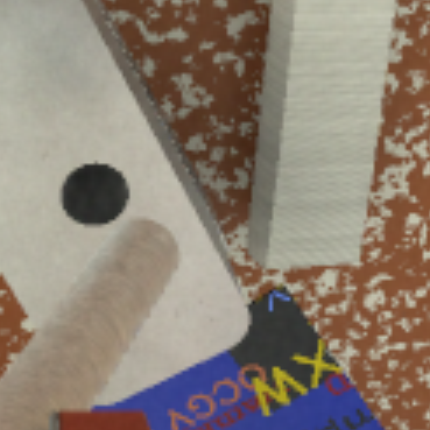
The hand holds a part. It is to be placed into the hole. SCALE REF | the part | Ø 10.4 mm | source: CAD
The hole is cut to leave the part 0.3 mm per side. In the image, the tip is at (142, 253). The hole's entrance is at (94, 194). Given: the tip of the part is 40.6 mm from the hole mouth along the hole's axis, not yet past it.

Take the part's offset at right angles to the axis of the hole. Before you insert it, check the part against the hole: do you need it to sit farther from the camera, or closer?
Farther

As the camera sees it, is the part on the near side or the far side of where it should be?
the near side

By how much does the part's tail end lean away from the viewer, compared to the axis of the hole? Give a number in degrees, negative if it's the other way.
-7

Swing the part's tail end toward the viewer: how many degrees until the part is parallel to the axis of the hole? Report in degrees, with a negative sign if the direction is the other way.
-7

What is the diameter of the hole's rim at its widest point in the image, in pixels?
69 px

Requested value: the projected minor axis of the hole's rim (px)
62 px

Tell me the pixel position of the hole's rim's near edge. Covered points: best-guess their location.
(87, 164)

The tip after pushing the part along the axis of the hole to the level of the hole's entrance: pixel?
(112, 141)
